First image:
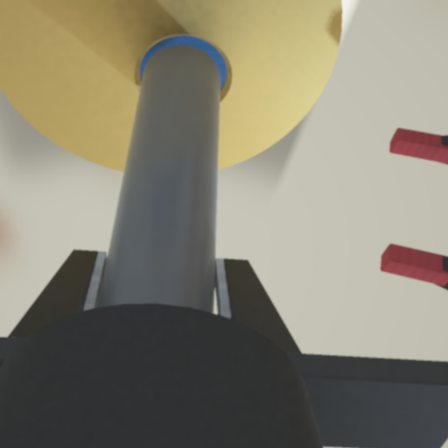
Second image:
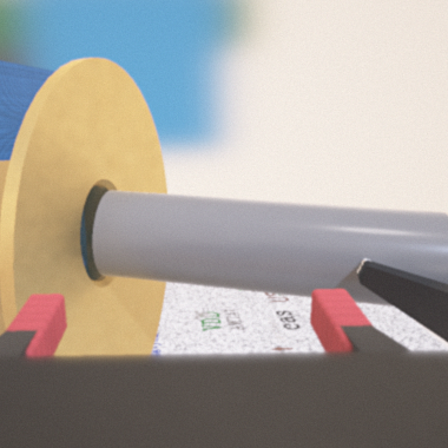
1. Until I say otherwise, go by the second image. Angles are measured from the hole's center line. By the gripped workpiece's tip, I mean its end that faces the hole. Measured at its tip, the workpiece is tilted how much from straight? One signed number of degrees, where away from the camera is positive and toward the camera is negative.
-3°
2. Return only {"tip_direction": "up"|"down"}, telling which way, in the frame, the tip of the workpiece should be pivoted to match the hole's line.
{"tip_direction": "down"}
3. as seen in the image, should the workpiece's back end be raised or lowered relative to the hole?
it should be raised.
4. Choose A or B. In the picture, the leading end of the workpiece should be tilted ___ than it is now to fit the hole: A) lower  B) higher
A
